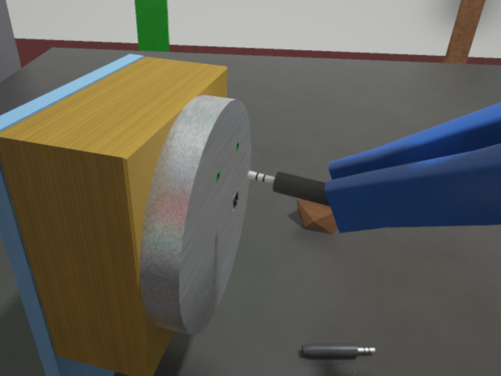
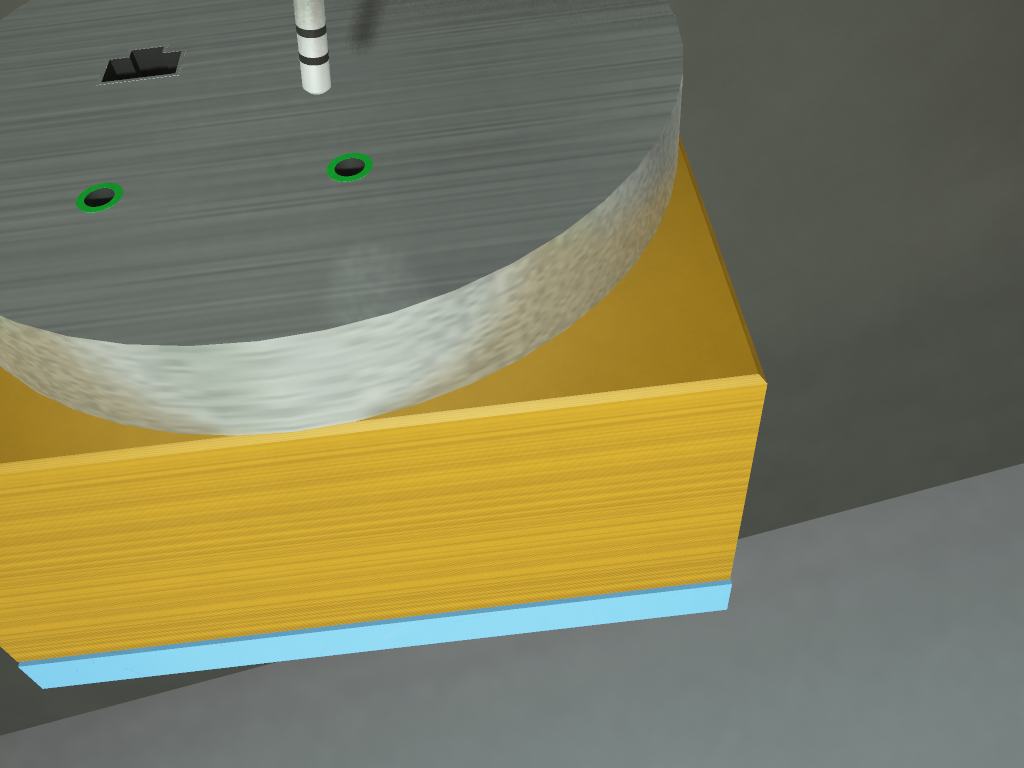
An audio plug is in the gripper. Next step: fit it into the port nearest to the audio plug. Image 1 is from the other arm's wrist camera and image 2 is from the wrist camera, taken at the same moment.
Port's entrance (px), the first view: [218, 176]
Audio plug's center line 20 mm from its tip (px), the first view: [288, 184]
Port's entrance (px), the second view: [349, 167]
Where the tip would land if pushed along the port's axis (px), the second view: [342, 184]
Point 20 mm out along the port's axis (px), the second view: [315, 32]
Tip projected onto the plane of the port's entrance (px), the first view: [218, 169]
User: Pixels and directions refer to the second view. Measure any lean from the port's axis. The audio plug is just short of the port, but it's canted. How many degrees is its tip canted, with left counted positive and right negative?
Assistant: +8°
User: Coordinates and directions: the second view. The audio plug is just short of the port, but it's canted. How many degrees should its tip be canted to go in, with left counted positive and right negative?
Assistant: -8°
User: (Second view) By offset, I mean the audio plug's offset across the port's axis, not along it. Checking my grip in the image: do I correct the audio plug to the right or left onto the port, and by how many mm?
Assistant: Right, 2 mm
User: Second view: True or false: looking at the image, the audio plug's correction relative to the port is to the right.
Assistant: True
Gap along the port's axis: 15 mm
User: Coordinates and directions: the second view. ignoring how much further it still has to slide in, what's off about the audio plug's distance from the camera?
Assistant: it's too close
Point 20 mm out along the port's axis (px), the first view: [258, 183]
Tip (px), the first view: [248, 174]
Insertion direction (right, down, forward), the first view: [-0.97, -0.17, 0.18]
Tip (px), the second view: [317, 89]
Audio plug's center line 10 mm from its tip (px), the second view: [309, 12]
